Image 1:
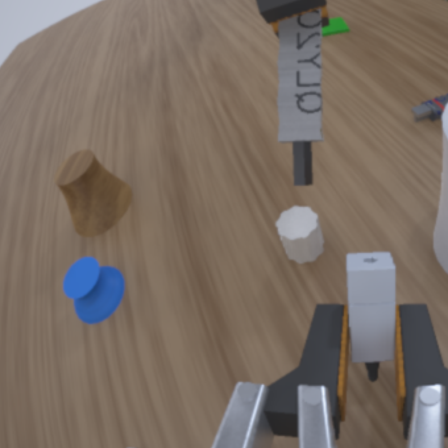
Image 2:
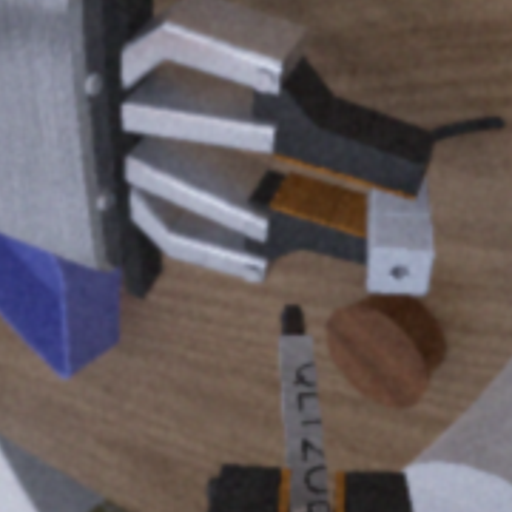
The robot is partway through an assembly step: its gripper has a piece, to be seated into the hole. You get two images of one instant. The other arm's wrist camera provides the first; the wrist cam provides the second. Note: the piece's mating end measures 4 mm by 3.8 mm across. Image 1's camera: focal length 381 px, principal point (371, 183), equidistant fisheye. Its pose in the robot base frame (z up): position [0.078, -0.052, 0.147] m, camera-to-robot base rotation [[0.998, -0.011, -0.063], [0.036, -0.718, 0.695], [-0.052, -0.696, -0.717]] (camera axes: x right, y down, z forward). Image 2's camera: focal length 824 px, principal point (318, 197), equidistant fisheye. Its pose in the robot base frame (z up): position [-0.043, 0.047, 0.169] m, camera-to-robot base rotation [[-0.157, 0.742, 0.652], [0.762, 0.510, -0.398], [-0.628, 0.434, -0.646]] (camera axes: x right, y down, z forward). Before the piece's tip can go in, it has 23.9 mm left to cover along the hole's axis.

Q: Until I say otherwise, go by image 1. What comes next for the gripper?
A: Swing the piece's back end 8° towards the camera, pivoting on its tip. Move the piece 14.7 mm right and 19.3 mm away from the camera. Then guide it straight in.

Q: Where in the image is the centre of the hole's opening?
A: (369, 259)

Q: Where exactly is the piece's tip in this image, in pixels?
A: (302, 185)

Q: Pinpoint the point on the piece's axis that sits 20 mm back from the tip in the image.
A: (300, 88)

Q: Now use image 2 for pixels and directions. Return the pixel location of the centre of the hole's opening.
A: (400, 273)

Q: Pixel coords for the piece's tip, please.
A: (292, 311)

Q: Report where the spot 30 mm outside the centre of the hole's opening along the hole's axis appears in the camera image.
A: (402, 397)

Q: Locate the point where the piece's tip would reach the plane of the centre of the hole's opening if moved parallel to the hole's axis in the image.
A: (301, 213)

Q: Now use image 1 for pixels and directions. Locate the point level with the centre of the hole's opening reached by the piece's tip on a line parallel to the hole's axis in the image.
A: (310, 293)
